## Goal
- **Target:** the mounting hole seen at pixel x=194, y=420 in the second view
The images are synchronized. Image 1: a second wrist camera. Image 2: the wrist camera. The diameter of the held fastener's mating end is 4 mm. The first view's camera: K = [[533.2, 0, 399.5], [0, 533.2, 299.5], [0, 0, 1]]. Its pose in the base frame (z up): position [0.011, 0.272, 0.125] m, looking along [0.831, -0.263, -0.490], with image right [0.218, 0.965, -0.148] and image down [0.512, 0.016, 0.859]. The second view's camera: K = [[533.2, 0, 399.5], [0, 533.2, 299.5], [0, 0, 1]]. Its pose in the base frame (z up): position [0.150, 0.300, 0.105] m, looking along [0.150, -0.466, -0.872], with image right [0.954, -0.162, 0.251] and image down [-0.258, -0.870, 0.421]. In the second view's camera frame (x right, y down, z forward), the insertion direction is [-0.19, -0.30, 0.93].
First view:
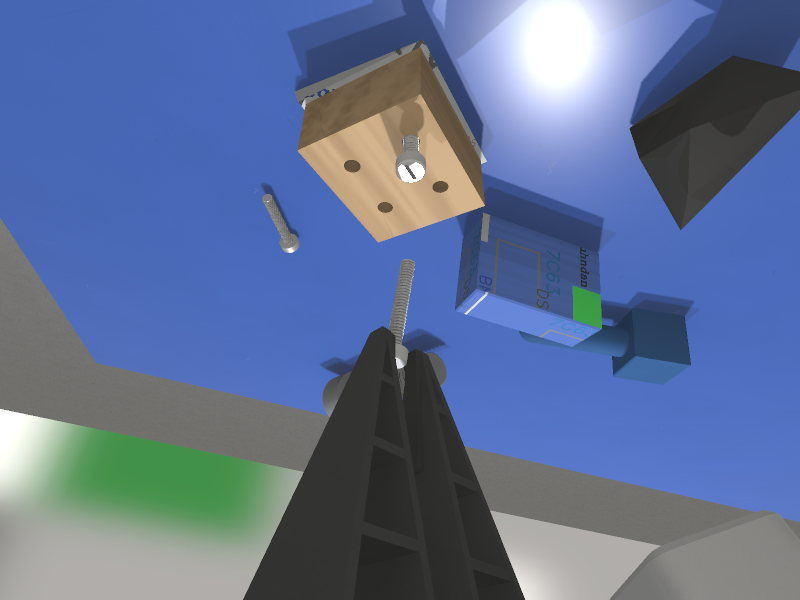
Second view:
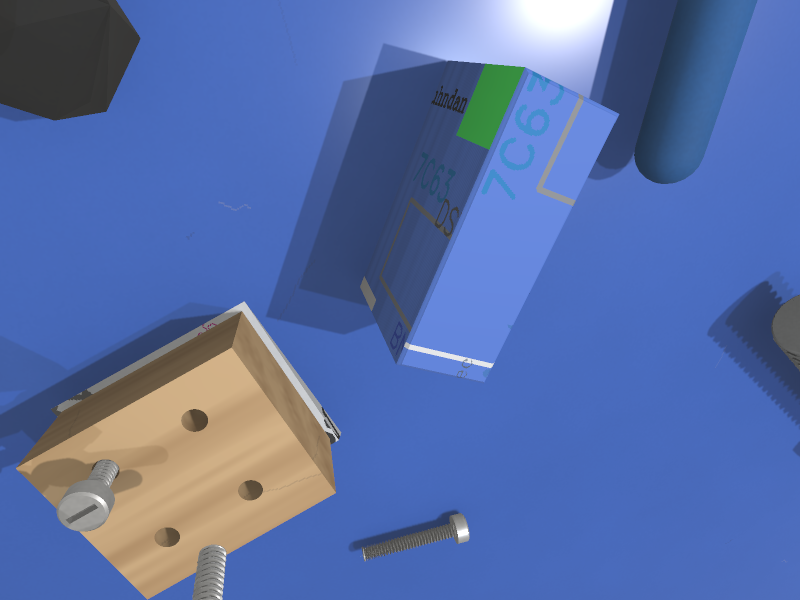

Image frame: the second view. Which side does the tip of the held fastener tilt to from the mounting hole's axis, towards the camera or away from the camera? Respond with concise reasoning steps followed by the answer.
If it were straight, the held fastener would be seen about 43° from end-on
It's seen about 50° from end-on
Its back end leans 50 - 43 = 7° away from the camera, so its tip points towards the camera
=> towards
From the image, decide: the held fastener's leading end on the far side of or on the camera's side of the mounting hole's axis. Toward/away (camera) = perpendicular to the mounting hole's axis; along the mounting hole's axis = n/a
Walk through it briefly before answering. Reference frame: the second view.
The second view: tip at [212, 553], mounting hole at [194, 420]
The first view: tip at [408, 262], mounting hole at [440, 186]
Let g be the gap along the axis, d the offset away from the second view's camera, and s the offset to the right in the second view
s ≈ 7.9 mm
In the second view it looks 17.4 mm out along the axis: 0.52 g + 0.85 d - 0.06 s = 17.4
In the first view it looks 19.6 mm out along the axis: 0.7 g - 0.27 d + 0.66 s = 19.6
Solving: g = 23.2 mm, d = 6.8 mm
=> far side
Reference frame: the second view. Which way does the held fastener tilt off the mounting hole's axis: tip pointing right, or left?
left
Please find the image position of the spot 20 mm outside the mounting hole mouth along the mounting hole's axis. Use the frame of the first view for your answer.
[442, 240]
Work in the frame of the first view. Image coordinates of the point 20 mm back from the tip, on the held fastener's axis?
[397, 326]
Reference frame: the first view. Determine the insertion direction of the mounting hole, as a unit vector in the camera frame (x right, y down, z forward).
[0.02, -0.83, 0.56]
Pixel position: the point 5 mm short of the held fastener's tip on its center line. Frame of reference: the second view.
[209, 583]
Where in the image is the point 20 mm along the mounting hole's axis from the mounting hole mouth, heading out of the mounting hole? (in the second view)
[170, 491]
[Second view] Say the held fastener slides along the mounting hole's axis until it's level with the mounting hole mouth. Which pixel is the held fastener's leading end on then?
[230, 460]
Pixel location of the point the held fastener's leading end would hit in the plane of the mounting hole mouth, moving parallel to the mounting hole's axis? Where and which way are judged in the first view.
[408, 200]
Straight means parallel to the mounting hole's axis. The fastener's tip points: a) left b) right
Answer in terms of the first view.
b
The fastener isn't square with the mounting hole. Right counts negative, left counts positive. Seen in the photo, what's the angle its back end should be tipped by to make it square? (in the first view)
-8°
